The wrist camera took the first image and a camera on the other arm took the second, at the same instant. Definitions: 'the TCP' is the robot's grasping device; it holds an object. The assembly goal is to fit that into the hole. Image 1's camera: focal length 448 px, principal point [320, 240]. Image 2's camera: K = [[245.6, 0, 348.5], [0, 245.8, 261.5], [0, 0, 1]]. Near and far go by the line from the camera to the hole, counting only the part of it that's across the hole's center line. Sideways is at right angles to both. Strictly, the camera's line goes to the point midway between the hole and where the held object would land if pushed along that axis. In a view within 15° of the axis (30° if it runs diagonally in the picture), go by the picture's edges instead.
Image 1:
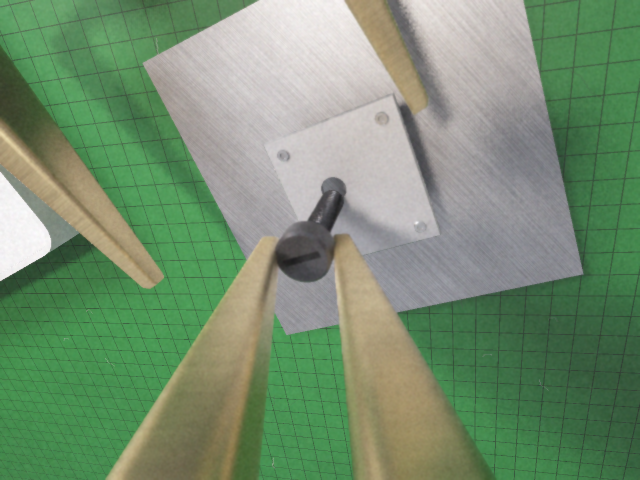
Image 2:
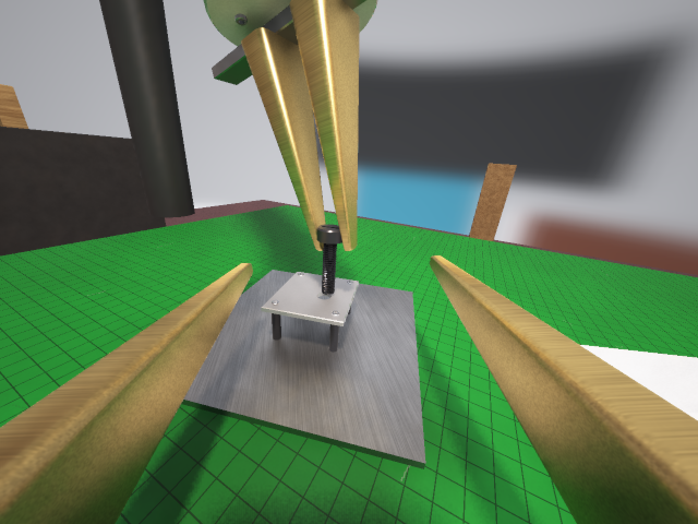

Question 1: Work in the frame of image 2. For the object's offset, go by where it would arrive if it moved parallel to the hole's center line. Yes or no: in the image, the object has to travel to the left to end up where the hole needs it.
Yes
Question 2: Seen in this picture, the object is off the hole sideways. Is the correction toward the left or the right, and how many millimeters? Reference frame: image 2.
Toward the left, 2.2 mm
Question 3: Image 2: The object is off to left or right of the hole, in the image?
Right
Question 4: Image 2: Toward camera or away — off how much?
2.6 mm away from the camera.
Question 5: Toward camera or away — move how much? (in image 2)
2.6 mm toward the camera.
